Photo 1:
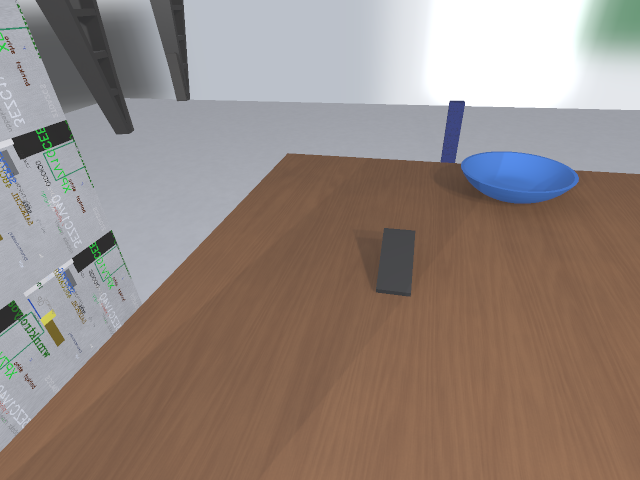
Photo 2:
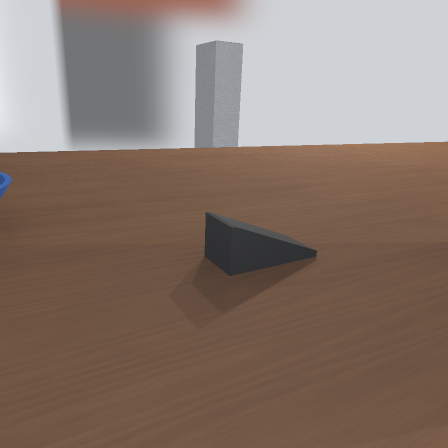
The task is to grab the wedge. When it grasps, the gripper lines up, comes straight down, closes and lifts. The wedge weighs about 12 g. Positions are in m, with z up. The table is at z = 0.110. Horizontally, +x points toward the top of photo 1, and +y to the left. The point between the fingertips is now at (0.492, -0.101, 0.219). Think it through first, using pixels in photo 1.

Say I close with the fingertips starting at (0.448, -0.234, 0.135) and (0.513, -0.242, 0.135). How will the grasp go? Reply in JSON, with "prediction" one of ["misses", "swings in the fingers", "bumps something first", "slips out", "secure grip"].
Open fingertips: (383, 263) and (380, 211)
Their height above the table: 0.025 m
Way in: clear.
Between the pads: nothing. They close 0.004 m short of it.
Answer: {"prediction": "misses"}
